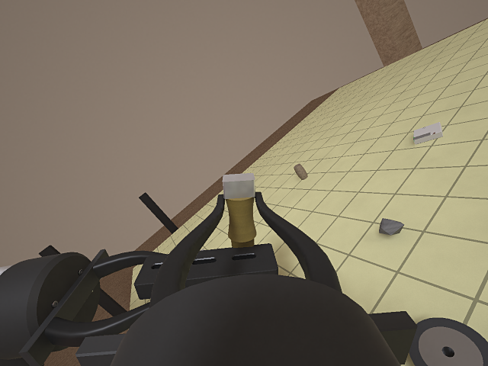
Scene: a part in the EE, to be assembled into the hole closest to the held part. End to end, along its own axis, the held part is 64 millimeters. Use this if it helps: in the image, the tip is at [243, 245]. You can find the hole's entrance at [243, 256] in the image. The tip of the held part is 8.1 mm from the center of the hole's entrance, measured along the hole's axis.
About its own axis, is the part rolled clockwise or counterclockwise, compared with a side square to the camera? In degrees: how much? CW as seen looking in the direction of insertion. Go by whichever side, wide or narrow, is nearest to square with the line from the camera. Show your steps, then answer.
Across its tip, its midline runs from [232, 246] to [253, 244]
Square to the camera, that would run from [232, 246] to [253, 244]
So it's rolled about 0°
So: 0°
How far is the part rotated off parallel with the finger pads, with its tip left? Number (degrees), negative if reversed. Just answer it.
0
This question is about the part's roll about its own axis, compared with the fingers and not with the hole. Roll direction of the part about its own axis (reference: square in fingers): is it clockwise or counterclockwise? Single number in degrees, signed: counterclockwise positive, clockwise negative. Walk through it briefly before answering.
Across its tip, its midline runs from [232, 246] to [253, 244]
Square in the fingers, that would run from [232, 246] to [253, 244]
So it's rolled about 0°
So: 0
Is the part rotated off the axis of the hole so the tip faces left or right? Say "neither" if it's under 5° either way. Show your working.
Tip at [243, 245]
50 mm back along its center line: [239, 194]
If it were straight, that would be at [238, 194]
The difference has a component of 1.6 px right
At about 1.25 px/mm, that's 1.6 / 1.25 = 1.3 mm
Its tail end leans asin(1.3 / 50) = 1° that way, so its tip points left
So: neither
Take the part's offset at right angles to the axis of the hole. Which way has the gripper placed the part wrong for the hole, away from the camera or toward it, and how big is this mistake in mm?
Away from the camera, 4.9 mm.
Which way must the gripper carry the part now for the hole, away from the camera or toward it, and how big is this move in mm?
Toward the camera, 4.9 mm.
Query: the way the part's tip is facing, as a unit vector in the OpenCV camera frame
[0.05, 0.93, 0.37]
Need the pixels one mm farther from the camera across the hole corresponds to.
0.8
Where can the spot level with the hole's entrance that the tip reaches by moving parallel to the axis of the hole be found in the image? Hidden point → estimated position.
[243, 252]
